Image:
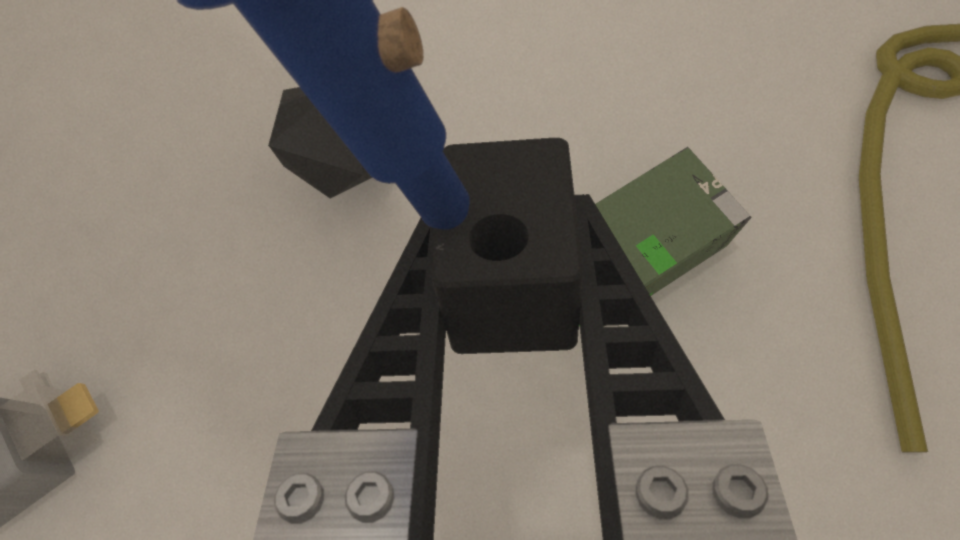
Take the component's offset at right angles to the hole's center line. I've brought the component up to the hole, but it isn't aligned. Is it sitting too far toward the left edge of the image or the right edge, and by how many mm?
The left edge, 6 mm
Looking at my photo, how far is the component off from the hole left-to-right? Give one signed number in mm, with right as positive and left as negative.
-6 mm
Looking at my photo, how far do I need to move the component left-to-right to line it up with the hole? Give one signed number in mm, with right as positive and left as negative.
+6 mm
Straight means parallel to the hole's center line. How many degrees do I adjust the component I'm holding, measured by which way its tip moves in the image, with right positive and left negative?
-15°
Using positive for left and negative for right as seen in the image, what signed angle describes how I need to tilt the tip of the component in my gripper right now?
15°
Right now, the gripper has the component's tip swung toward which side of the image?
Right
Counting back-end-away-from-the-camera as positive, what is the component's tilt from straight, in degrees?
-3 degrees
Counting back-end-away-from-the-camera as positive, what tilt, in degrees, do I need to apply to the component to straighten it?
3 degrees
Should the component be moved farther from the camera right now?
No
